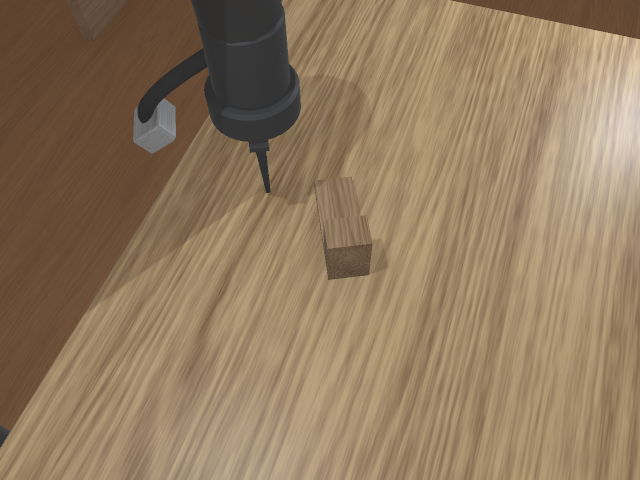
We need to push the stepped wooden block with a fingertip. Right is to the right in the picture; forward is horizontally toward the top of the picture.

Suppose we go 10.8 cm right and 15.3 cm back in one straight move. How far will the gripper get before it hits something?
About 9.8 cm
